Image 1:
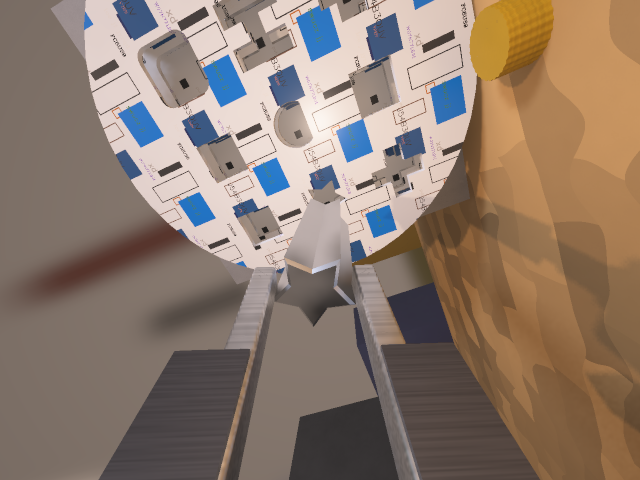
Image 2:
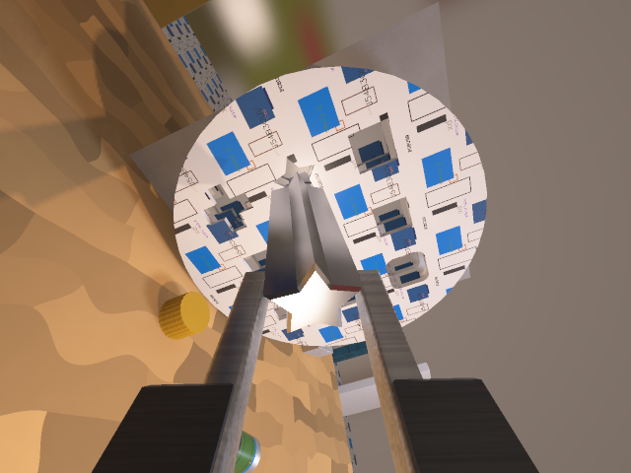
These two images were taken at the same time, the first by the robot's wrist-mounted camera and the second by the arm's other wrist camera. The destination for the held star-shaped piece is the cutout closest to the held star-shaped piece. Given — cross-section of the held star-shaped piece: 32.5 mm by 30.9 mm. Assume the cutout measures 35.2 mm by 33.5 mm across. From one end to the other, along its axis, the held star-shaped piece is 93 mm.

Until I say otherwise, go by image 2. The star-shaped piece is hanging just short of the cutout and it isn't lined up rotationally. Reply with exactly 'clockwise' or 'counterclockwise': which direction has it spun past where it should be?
clockwise
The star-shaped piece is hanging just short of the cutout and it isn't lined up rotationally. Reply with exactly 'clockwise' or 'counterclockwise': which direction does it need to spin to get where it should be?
counterclockwise
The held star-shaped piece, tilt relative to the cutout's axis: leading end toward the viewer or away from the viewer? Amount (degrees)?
2° toward
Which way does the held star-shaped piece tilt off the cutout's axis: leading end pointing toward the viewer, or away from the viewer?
Toward
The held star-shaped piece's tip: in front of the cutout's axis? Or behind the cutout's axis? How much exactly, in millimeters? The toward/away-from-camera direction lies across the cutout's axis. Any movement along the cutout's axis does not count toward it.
0.9 mm in front
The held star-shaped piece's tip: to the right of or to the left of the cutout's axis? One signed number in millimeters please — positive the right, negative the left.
+1.7
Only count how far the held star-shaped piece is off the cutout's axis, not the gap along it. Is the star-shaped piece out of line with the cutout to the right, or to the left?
right
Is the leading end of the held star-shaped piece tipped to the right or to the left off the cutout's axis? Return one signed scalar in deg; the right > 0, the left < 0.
-5
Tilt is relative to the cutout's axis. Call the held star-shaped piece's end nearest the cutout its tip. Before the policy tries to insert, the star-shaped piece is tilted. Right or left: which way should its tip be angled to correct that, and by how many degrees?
Right, 5 degrees
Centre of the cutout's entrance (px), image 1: (326, 200)
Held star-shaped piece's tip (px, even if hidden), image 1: (325, 217)
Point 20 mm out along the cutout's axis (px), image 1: (327, 207)
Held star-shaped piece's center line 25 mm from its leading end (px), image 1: (323, 229)
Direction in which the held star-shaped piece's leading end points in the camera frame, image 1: [0.07, -0.39, 0.92]
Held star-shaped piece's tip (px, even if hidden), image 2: (297, 196)
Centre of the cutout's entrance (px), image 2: (296, 180)
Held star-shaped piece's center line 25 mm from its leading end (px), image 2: (300, 213)
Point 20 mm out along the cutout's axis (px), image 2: (295, 188)
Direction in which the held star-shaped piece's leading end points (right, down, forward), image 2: [-0.12, -0.52, 0.84]
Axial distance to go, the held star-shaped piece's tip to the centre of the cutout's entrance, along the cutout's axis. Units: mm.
Unclear at this size: about 26 to 46 mm. A closer look would settle it.
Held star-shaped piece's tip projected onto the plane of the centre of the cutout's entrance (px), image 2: (298, 179)
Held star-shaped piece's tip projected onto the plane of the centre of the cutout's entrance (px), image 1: (324, 201)
